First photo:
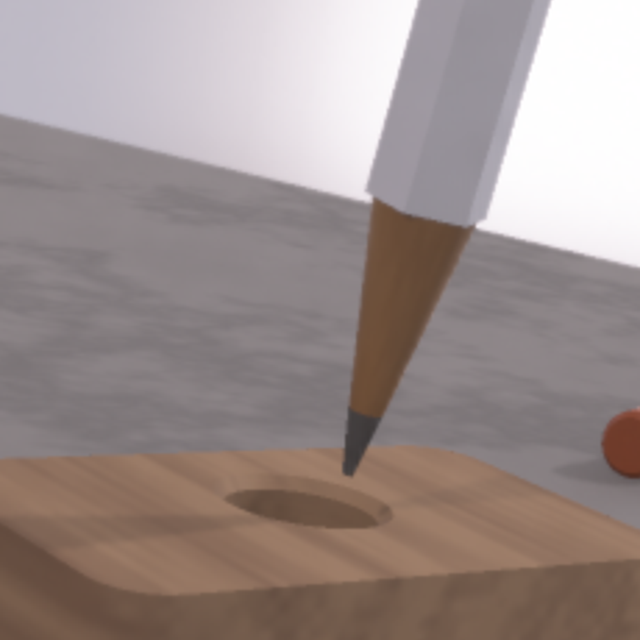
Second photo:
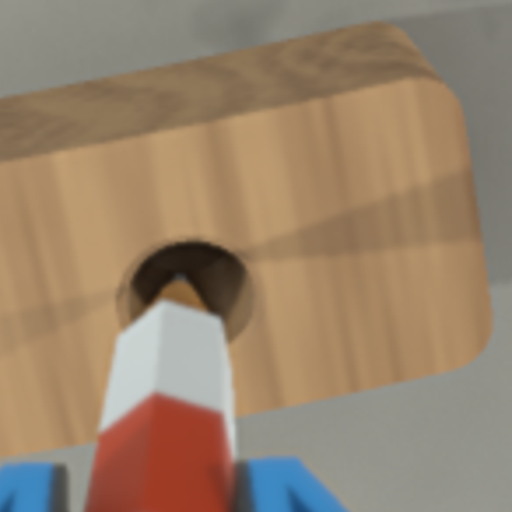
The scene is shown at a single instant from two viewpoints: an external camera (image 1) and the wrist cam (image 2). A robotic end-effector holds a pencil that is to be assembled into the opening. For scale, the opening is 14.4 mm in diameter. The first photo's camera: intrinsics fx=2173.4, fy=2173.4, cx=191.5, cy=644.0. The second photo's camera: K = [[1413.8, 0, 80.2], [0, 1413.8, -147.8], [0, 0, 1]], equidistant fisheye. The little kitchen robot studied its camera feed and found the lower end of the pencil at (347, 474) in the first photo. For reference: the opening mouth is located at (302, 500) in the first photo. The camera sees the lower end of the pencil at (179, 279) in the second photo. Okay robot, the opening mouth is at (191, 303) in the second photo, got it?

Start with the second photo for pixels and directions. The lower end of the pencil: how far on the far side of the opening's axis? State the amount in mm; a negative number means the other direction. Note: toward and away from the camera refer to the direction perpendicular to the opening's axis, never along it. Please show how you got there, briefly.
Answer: The second photo: leading end at (179, 279), opening at (191, 303)
The first photo: leading end at (347, 474), opening at (302, 500)
Let g be the gap along the axis, d the offset away from the second photo's camera, and s the offset to the right in the second photo
s ≈ -1.1 mm
In the second photo it looks -2.8 mm out along the axis: 0.41 g + 0.91 d + 0.01 s = -2.8
In the first photo it looks 3.0 mm out along the axis: 0.97 g + 0.22 d - 0.14 s = 3.0
Solving: g = 4.0 mm, d = -4.9 mm
So: -4.9
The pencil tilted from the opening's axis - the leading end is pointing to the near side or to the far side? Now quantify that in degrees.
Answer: 7 degrees to the far side
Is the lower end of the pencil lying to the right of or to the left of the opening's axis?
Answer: Left
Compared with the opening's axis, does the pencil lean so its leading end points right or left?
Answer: Right
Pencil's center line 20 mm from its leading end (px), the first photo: (409, 261)
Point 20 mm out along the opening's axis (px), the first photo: (339, 284)
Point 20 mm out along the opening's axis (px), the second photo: (198, 386)
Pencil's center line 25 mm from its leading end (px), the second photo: (174, 355)
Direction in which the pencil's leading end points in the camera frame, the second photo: [0.09, 0.02, 1.00]
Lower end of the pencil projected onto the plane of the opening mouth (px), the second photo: (178, 265)
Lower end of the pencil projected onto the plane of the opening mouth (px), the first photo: (340, 516)
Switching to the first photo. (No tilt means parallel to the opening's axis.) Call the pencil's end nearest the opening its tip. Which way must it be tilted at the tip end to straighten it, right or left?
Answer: right
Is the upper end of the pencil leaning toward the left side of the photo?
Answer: No
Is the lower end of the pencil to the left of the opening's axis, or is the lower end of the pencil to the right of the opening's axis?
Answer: Right
